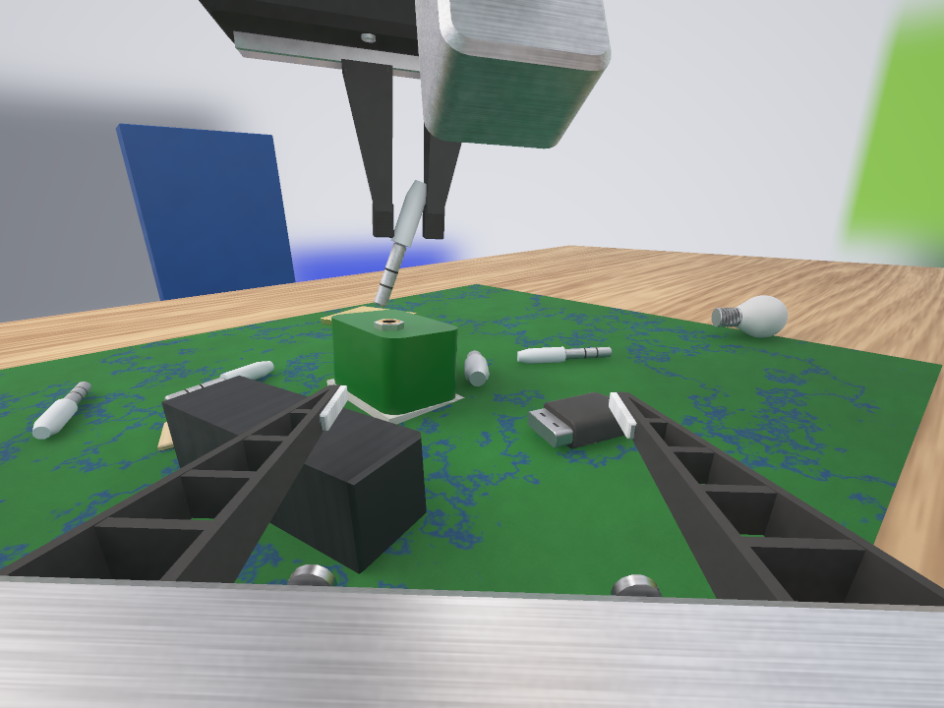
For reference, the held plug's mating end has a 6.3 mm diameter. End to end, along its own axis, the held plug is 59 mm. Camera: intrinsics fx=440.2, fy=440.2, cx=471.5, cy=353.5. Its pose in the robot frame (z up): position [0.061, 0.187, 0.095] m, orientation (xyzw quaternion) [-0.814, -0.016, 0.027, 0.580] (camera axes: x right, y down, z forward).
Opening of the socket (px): (389, 321)
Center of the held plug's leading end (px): (379, 305)
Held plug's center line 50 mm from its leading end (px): (415, 201)
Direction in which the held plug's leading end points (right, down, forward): [-0.35, 0.92, 0.15]
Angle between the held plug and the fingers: 20°
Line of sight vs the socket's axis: 78°
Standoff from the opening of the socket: 7.9 mm
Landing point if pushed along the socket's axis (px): (380, 321)
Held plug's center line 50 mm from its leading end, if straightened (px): (377, 192)

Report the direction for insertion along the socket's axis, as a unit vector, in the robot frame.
[-0.06, -0.06, -1.00]

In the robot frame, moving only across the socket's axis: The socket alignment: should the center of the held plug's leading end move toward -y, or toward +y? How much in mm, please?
+y, 1.5 mm

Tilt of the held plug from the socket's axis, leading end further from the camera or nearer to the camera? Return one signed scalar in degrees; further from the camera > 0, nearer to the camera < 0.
-3

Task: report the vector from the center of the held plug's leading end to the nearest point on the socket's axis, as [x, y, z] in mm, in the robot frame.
[4.0, 1.5, -0.3]

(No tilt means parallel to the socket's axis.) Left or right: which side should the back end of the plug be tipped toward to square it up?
Left

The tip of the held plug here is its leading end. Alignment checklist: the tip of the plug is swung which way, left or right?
left

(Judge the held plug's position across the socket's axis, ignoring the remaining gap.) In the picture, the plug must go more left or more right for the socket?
More right

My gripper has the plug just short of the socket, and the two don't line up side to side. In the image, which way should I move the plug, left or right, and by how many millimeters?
Right, 4.2 mm

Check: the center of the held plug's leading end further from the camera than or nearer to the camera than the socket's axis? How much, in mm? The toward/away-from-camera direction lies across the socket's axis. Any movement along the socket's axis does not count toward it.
Hard to tell from this view: somewhere between 9.0 mm nearer and 2.0 mm further. A closer look or another angle would help.

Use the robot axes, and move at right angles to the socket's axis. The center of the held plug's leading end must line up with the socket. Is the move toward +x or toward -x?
+x
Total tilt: 19°
